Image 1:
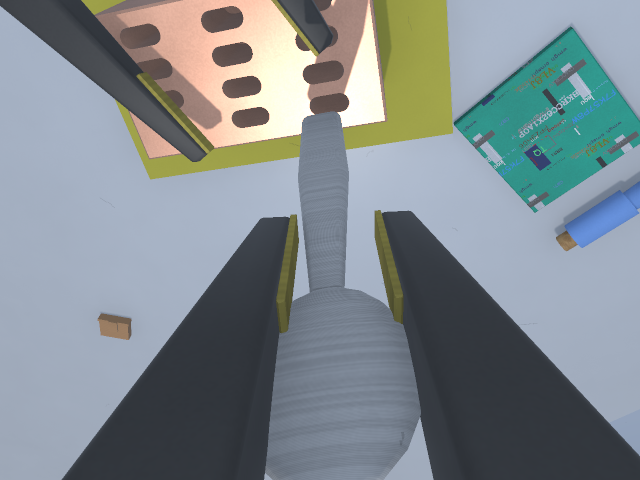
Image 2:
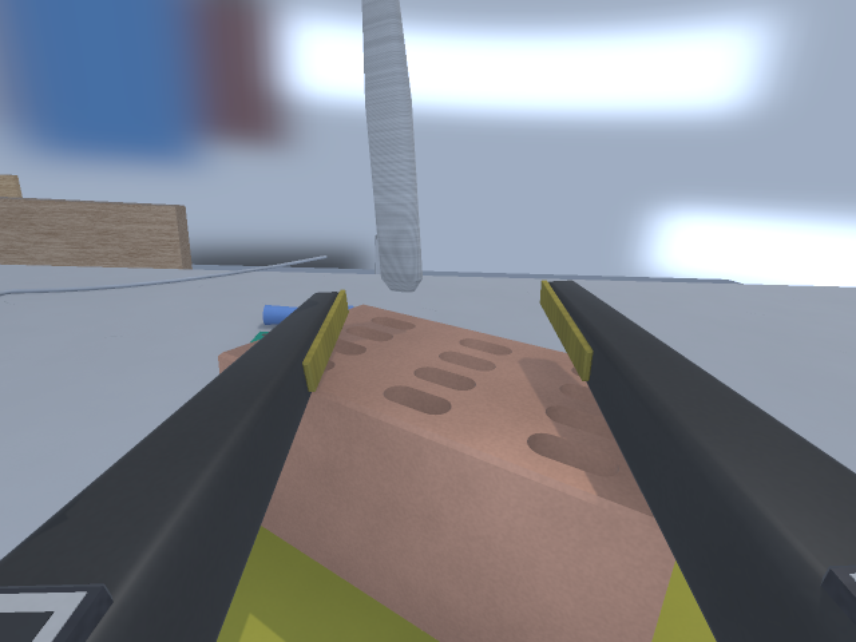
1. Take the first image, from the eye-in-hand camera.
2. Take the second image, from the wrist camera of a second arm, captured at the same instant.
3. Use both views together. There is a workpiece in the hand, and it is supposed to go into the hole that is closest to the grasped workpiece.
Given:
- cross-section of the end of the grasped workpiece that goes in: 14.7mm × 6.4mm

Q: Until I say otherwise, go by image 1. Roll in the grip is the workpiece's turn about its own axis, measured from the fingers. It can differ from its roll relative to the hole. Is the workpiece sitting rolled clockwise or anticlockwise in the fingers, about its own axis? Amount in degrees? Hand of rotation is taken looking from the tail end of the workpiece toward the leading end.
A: 7° anticlockwise

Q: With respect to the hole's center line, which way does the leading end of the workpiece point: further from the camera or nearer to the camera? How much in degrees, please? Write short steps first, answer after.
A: If it were straight, the workpiece would be seen about 22° from end-on
It's seen about 17° from end-on
Its tail end leans 22 - 17 = 5° nearer to the camera, so its leading end points further from the camera
So: 5° further

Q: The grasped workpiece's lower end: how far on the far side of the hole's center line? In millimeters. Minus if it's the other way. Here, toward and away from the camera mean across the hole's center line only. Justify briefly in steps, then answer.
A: Image 1: leading end at (321,118), hole at (329,104)
Image 2: leading end at (402,290), hole at (393,323)
Let g be the gap along the axis, d the offset away from image 1's camera, and s the offset to the right in image 1
s ≈ -2.0 mm
In image 1 it looks 5.6 mm out along the axis: 0.34 g + 0.94 d + 0.01 s = 5.6
In image 2 it looks 10.6 mm out along the axis: 0.94 g + 0.19 d + 0.27 s = 10.6
Solving: g = 11.5 mm, d = 1.8 mm
So: 1.8

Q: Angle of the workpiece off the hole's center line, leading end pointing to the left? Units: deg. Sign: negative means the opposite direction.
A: 4
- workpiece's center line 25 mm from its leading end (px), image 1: (322,141)
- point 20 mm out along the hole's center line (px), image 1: (326,123)
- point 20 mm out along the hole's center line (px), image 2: (395,263)
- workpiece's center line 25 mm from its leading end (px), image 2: (396,210)
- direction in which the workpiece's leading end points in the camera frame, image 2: [0.06, 0.95, 0.29]
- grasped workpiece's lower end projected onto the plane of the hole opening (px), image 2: (401,323)
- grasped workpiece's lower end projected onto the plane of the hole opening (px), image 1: (323,107)
